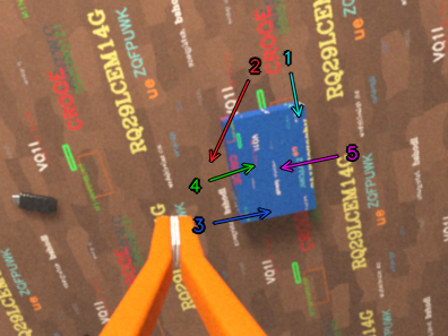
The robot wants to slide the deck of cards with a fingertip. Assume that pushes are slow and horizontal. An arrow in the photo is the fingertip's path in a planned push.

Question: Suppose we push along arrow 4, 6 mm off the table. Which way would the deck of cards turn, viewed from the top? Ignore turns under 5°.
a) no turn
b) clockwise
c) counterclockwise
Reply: a
